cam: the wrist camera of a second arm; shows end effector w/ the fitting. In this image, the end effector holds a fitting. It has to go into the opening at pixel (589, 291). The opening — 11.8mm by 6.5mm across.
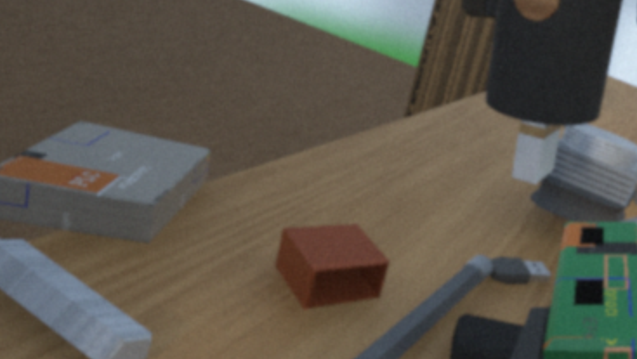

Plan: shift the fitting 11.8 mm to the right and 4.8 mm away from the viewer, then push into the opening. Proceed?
No. Swing the fitting's tail end 10.5° to the left, pivoting on its tip. Roll it 14.4° anticlockwise, as seen from its tail end. Then make that move, and push it straight in.
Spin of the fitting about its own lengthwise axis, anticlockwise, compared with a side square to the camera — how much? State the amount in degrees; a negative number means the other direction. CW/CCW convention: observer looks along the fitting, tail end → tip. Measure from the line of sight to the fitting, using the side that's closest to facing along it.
-18.0
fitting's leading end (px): (533, 174)
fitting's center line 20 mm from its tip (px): (549, 77)
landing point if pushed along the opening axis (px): (536, 303)
